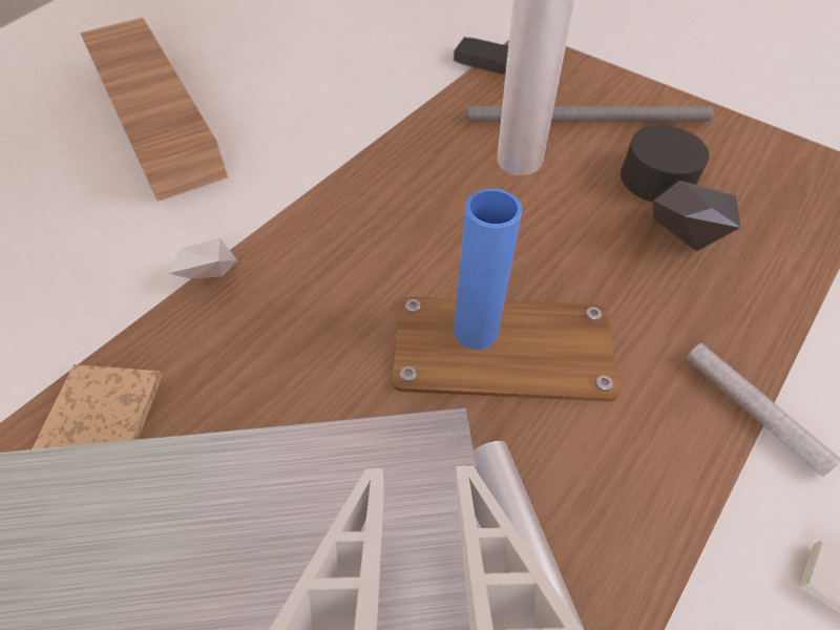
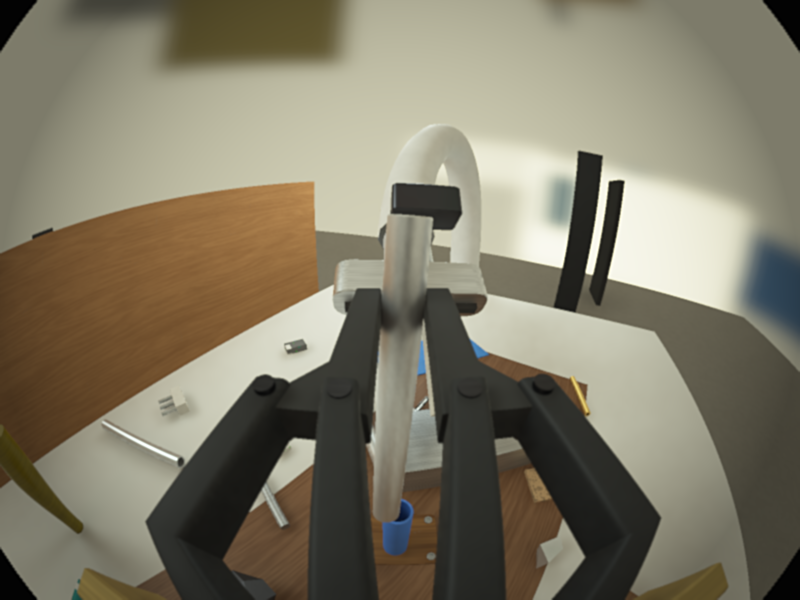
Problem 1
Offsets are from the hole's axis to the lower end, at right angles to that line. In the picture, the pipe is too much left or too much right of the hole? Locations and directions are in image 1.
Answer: Too much right
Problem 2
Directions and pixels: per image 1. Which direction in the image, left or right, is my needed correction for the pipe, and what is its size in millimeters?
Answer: Left, 5.3 mm
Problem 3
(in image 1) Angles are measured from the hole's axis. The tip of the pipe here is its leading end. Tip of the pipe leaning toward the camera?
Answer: No
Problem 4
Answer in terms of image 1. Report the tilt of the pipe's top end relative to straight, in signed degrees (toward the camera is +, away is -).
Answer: +8°
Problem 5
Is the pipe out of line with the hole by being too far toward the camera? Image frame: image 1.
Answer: No
